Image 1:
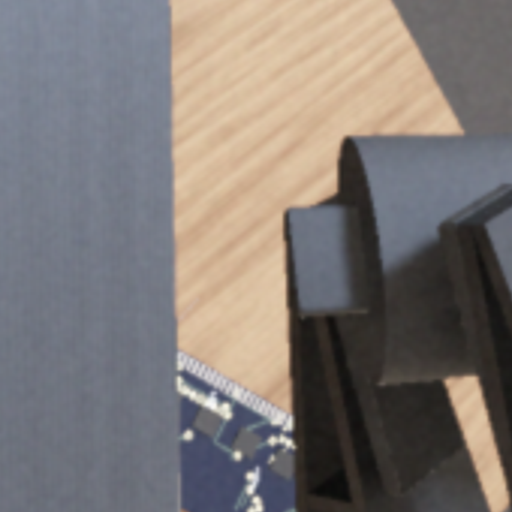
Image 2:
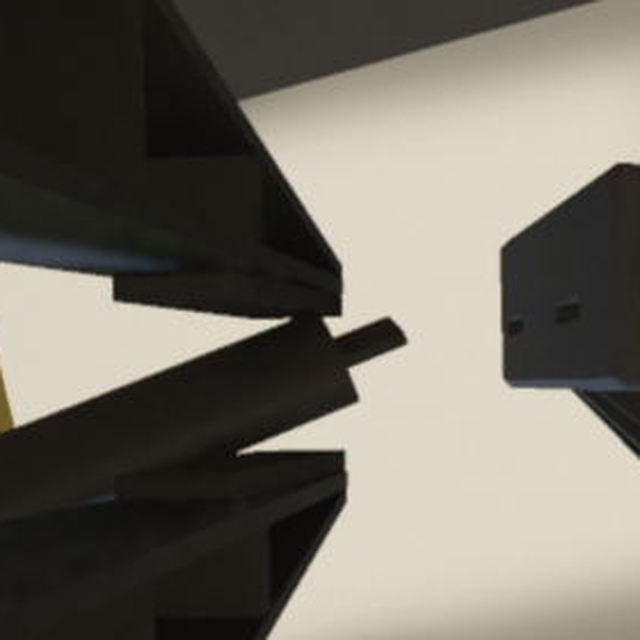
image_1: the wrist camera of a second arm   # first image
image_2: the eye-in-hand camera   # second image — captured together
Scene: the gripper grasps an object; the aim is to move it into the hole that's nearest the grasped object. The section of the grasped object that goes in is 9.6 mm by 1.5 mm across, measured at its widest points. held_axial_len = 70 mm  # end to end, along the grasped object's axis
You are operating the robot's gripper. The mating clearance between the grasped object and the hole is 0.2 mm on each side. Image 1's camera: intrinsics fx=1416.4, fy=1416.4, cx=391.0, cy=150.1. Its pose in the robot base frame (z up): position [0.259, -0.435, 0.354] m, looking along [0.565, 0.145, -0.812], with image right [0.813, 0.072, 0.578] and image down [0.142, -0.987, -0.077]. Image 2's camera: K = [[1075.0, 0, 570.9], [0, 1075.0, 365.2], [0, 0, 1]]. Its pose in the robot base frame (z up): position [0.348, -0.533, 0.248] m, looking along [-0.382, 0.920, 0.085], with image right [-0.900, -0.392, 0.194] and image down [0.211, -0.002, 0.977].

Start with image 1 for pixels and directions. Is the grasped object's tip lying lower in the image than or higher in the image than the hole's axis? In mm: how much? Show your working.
Tip at (291, 261), hole at (123, 316)
Gap along the axis ≈ 16.4 mm
Pushed straight in, it lands at (132, 274)
Its miss has a component of 41.1 px up in the image
Scale that way ≈ 13.0 px/mm
Offset = 41.1 / 13.0 = 3.2 mm
Answer: 3.2 mm higher

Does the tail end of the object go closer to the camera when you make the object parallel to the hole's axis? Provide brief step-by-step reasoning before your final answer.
Tip at (291, 261)
10 mm back along its center line: (397, 255)
If it were straight, that would be at (373, 254)
The difference has a component of 29.1 px closer to the camera
At about 8.04 px/mm, that's 29.1 / 8.04 = 3.6 mm
Its tail end leans asin(3.6 / 10) = 21° that way, so its tip points farther from the camera
Answer: no

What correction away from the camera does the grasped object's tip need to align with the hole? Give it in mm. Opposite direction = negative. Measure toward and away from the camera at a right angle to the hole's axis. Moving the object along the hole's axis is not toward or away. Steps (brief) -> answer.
Image 1: tip at (291, 261), hole at (123, 316)
Image 2: tip at (398, 329), hole at (566, 312)
Let g be the gap along the axis, d the offset away from image 1's camera, and s the offset downward in image 1
s ≈ -3.2 mm
In image 1 it looks 14.4 mm out along the axis: 0.82 g - 0.58 d - 0.01 s = 14.4
In image 2 it looks 1.5 mm across the axis (down is positive): -1.0 d + 0.04 s = 1.5
Solving: g = 16.4 mm, d = -1.6 mm
Answer: 1.6

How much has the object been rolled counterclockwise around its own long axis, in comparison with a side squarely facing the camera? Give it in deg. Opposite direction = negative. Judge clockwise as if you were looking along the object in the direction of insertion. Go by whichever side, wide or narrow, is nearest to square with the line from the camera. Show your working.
Across its tip, its midline runs from (285, 210) to (297, 313)
Square to the camera, that would run from (288, 209) to (293, 314)
So it's rolled about 11° clockwise
Answer: -11

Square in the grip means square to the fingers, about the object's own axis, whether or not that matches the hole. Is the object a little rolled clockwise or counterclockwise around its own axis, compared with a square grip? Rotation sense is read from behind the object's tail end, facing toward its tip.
clockwise

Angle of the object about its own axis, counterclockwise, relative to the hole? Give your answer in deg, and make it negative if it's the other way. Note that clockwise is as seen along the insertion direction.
-15

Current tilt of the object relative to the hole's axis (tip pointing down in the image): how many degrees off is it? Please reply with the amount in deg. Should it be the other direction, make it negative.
-2
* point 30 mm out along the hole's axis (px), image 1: (390, 287)
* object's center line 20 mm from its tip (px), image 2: (203, 407)
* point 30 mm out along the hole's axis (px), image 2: (255, 314)
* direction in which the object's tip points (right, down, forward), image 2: [0.90, -0.38, 0.23]
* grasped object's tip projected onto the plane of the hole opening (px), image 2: (559, 327)

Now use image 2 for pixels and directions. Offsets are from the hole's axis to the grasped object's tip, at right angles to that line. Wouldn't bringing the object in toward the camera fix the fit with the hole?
Yes

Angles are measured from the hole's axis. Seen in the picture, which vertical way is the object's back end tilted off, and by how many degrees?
Down, 21°
